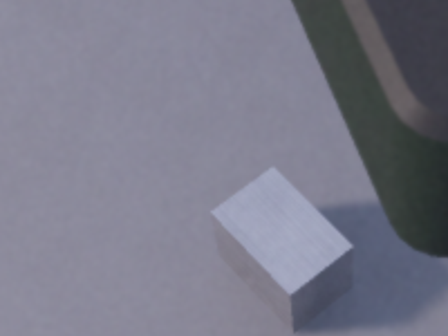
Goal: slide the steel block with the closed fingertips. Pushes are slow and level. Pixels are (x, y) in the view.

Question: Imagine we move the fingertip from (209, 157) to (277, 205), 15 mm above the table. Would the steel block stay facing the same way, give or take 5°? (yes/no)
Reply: no
